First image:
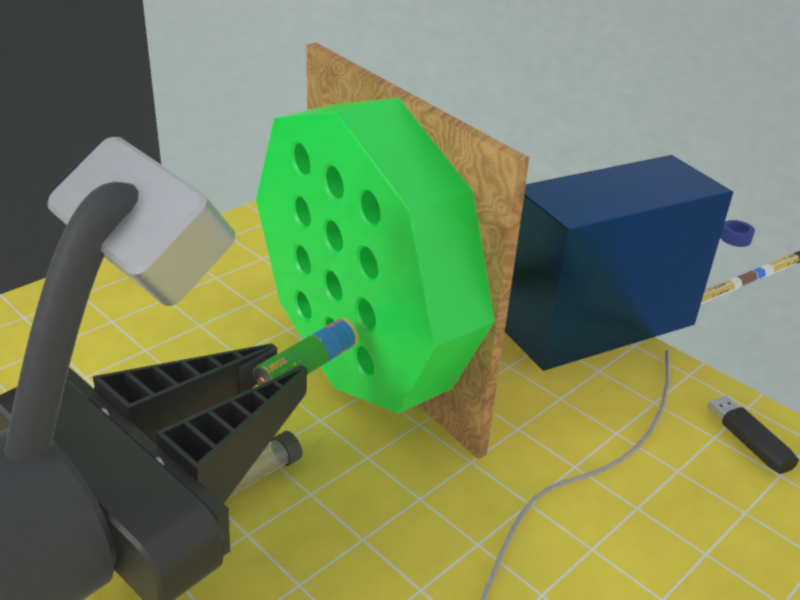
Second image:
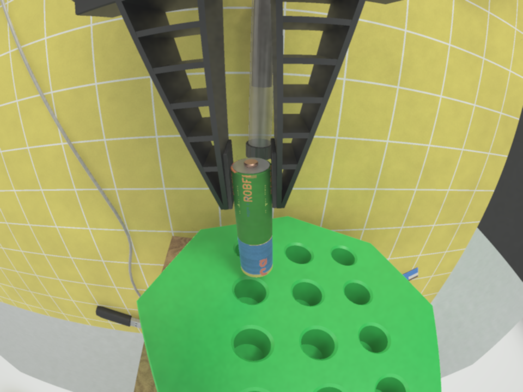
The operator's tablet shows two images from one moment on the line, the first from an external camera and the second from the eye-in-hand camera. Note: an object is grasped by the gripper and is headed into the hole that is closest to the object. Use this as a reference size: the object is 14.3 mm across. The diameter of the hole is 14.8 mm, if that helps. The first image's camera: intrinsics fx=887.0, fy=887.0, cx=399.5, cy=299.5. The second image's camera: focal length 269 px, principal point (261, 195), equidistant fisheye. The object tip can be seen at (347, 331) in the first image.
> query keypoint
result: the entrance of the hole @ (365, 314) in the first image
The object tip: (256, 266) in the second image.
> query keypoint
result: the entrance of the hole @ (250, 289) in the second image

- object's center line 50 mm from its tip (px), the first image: (263, 381)
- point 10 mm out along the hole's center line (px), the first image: (347, 321)
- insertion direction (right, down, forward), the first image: [0.80, -0.31, 0.52]
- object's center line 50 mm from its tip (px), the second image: (251, 165)
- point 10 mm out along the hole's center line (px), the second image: (253, 275)
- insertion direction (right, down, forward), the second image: [-0.17, 0.84, 0.52]
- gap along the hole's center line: 8.2 mm
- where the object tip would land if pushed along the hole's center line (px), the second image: (254, 277)
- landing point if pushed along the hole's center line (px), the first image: (362, 325)
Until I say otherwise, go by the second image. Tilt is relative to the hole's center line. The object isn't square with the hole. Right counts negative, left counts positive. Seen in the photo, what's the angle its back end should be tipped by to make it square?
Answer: -11°
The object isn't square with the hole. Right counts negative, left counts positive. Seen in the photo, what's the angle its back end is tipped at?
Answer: 11°
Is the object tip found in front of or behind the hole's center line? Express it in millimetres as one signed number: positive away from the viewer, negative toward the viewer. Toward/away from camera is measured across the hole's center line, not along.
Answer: 7.8
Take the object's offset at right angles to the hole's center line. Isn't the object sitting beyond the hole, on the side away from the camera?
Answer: Yes
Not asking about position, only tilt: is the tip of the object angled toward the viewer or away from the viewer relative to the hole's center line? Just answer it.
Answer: away
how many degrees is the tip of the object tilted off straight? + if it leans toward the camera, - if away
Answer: -2°
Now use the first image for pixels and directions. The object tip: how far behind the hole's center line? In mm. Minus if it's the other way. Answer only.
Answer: 6.4
